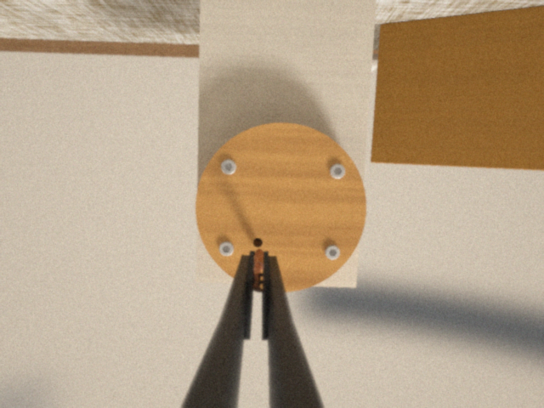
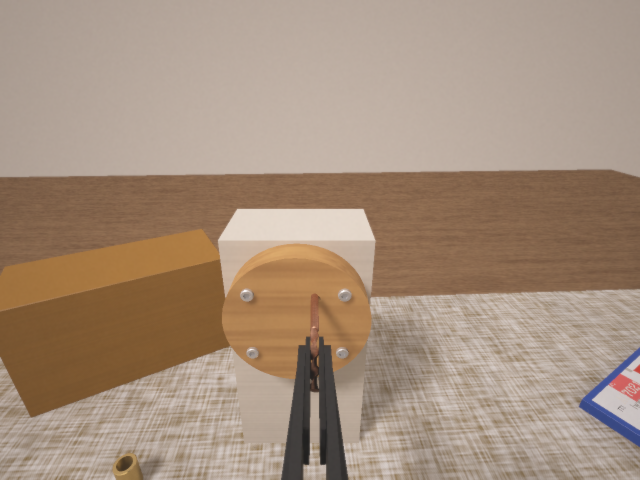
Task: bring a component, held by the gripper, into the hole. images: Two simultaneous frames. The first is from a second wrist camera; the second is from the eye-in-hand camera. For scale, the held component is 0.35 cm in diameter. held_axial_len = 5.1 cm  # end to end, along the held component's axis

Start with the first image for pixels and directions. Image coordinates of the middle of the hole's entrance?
(257, 242)
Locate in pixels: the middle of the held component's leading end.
(259, 252)
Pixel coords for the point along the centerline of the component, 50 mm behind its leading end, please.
(258, 288)
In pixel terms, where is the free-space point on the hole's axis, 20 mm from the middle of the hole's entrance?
(257, 253)
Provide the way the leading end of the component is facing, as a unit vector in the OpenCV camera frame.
[-0.02, -0.12, 0.99]
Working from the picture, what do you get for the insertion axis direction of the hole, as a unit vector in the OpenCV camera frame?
[-0.02, -0.14, 0.99]
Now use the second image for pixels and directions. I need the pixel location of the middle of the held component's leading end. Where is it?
(314, 296)
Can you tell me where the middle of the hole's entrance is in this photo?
(316, 299)
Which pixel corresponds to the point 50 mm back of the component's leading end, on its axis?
(314, 387)
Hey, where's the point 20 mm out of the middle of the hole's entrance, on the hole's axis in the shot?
(316, 327)
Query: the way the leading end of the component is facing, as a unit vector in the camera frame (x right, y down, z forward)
[0.00, -0.43, 0.90]
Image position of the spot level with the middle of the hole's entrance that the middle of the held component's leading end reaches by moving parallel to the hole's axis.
(314, 292)
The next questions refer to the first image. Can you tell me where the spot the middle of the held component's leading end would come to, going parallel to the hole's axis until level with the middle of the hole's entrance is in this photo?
(259, 251)
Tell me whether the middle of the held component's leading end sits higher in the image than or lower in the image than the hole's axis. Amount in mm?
Lower, 4 mm
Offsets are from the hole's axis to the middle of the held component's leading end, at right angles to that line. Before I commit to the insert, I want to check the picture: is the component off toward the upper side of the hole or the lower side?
It's off toward the lower side in the picture.
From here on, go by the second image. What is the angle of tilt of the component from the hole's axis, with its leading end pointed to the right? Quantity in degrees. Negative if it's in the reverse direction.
0
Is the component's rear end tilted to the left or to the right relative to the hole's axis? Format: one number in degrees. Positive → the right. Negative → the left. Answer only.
0
